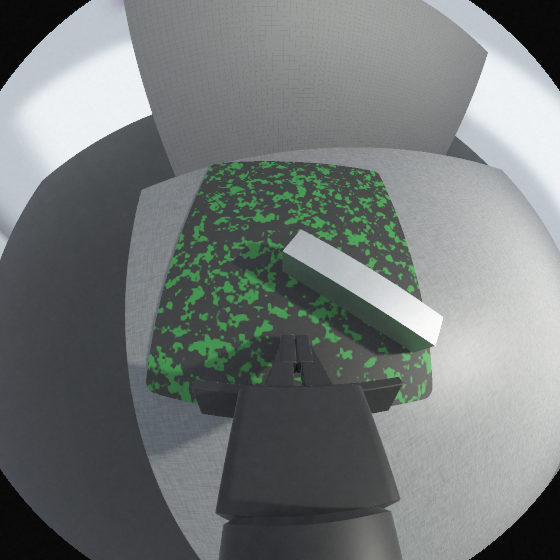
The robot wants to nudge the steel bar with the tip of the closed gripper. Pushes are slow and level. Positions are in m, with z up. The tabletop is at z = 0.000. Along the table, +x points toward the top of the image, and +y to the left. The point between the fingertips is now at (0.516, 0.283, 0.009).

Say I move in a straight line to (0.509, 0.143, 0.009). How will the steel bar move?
It slides, and turns counterclockwise by about 10° (seen from above).

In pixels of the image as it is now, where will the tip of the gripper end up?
(449, 334)

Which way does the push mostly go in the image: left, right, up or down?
right

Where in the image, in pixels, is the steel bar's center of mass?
(363, 293)

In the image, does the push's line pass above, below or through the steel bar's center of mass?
Below it

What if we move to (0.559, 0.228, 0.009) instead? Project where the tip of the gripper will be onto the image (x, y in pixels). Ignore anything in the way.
(360, 284)
